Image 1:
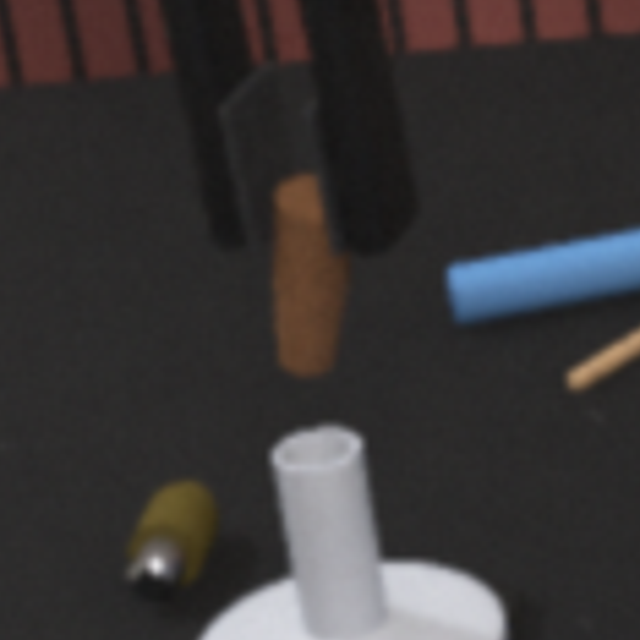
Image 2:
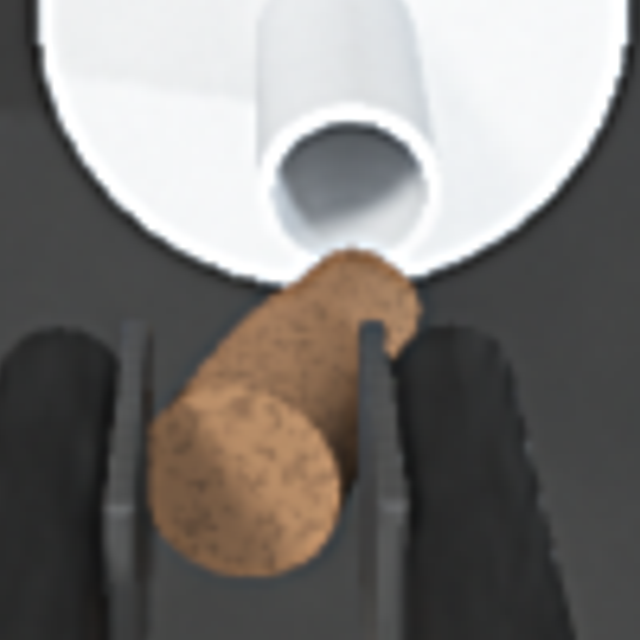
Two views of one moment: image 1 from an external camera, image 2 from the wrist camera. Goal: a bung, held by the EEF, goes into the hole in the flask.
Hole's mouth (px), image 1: [317, 450]
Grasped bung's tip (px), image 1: [306, 358]
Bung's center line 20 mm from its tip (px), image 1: [311, 276]
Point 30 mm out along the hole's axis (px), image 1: [294, 314]
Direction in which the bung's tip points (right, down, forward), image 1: [-0.10, 0.82, 0.56]
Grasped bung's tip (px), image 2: [357, 306]
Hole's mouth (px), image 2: [349, 192]
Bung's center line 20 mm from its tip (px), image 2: [300, 391]
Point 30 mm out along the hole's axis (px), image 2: [362, 341]
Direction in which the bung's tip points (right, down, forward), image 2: [0.22, -0.36, 0.91]
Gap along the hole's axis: 19 mm
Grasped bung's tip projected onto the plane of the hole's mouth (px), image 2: [349, 212]
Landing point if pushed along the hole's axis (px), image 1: [321, 445]
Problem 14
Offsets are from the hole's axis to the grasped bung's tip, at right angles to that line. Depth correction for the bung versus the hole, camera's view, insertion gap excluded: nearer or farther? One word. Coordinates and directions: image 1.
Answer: nearer
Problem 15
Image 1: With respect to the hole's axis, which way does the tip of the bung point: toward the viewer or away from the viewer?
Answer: Away
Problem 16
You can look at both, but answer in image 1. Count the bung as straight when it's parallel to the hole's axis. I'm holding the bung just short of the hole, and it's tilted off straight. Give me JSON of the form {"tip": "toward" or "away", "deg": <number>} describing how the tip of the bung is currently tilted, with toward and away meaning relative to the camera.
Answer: {"tip": "away", "deg": 13}
